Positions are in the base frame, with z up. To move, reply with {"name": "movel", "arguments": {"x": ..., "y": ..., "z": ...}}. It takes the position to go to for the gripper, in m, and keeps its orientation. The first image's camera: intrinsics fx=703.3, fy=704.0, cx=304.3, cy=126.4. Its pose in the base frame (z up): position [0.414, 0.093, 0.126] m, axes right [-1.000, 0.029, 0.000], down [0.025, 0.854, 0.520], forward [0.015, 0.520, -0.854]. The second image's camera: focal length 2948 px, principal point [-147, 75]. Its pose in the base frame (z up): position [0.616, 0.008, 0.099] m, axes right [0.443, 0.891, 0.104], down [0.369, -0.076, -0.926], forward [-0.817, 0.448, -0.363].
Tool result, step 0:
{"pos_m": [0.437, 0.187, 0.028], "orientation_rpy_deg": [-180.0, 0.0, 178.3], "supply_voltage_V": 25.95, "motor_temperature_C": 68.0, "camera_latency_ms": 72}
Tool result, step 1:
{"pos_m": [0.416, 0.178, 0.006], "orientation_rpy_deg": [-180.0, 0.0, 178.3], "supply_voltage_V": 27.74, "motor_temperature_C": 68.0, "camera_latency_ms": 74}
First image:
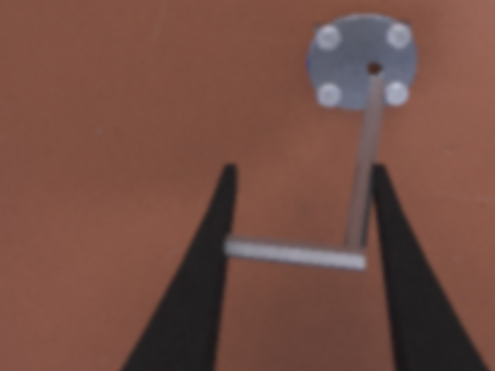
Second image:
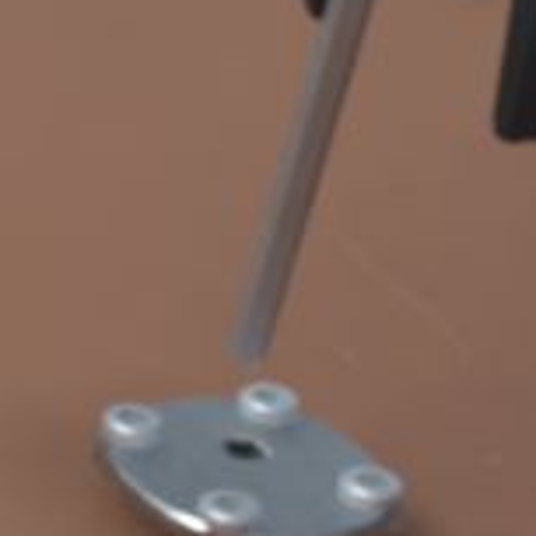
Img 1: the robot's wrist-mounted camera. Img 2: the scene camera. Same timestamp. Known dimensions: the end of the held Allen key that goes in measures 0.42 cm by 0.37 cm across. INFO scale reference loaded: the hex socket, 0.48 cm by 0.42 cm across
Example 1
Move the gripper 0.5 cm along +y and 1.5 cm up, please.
{"name": "movel", "arguments": {"x": 0.416, "y": 0.183, "z": 0.021}}
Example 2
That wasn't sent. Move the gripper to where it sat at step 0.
{"name": "movel", "arguments": {"x": 0.437, "y": 0.187, "z": 0.028}}
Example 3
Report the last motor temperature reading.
68.0 C
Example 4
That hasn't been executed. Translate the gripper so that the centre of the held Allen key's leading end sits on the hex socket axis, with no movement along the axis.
{"name": "movel", "arguments": {"x": 0.416, "y": 0.180, "z": 0.006}}
